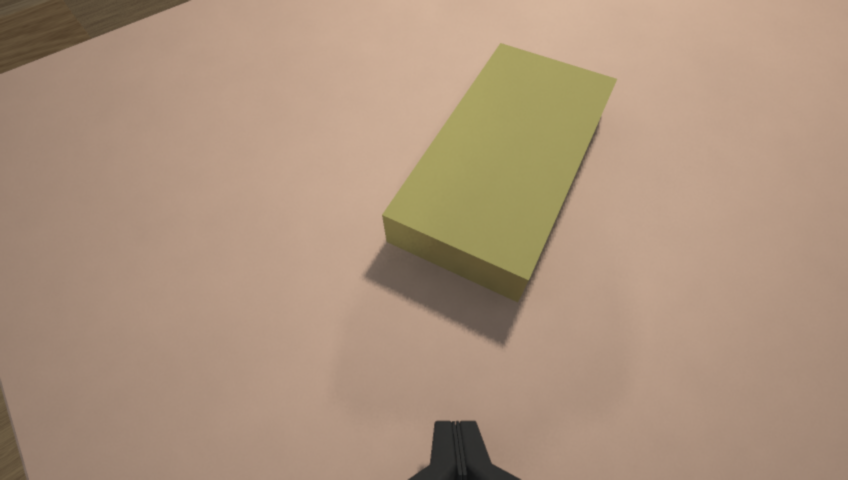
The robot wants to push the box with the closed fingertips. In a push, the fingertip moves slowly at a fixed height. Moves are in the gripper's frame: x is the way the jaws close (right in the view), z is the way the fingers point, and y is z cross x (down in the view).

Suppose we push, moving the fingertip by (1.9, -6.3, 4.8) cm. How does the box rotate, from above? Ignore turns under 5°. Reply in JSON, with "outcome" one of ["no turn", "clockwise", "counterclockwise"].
{"outcome": "no turn"}

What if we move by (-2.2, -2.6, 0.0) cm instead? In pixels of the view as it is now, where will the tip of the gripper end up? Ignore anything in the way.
(391, 375)
